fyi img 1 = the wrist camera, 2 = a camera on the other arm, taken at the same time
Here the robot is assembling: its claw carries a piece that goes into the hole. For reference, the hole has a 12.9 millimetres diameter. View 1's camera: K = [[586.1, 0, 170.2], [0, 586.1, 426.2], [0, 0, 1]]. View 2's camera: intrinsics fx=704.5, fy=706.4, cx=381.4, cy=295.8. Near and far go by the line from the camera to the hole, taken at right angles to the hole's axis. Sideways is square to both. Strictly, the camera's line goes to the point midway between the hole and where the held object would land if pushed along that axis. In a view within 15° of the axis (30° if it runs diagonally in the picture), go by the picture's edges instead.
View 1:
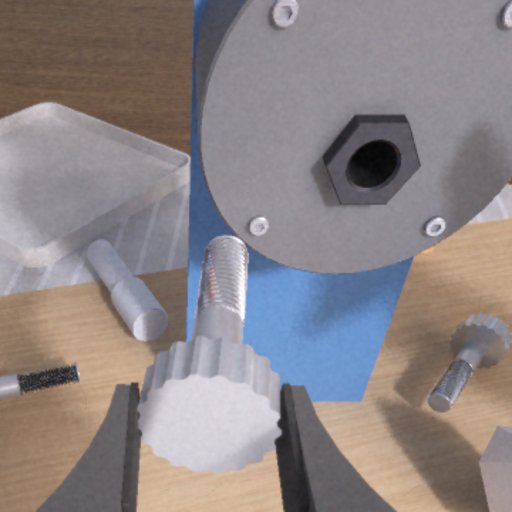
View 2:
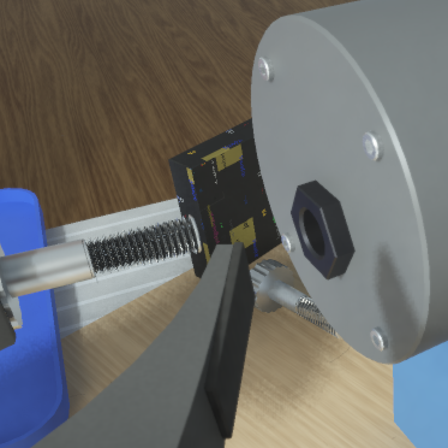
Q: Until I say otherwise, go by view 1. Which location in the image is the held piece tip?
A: [226, 254]

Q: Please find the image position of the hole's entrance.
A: [373, 166]

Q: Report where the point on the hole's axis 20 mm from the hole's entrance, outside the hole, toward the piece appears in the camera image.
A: [390, 205]

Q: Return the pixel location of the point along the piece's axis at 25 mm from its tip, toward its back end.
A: [220, 310]

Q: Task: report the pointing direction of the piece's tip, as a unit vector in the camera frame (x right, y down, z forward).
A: [0.12, -0.74, 0.67]

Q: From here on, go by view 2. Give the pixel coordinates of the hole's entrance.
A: [311, 234]

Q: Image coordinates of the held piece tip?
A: [196, 233]

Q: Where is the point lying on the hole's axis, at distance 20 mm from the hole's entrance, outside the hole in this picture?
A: [241, 258]

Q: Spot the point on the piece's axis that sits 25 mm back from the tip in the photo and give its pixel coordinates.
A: [110, 253]

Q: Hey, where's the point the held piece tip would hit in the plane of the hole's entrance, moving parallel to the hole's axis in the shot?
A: [256, 213]

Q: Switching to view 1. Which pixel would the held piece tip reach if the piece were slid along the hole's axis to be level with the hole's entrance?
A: [223, 215]

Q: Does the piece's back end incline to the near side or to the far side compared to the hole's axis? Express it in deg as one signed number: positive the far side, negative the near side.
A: -4.2

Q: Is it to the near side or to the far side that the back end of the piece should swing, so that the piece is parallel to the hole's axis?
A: Far side

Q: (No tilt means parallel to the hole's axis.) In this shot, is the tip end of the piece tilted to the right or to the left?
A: It's tilted to the right.

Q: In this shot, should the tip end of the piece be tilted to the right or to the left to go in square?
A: It should be tilted to the left.

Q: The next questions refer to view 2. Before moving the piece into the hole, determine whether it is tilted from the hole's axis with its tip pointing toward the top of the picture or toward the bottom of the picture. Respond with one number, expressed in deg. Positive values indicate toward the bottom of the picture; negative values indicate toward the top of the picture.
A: 5.2
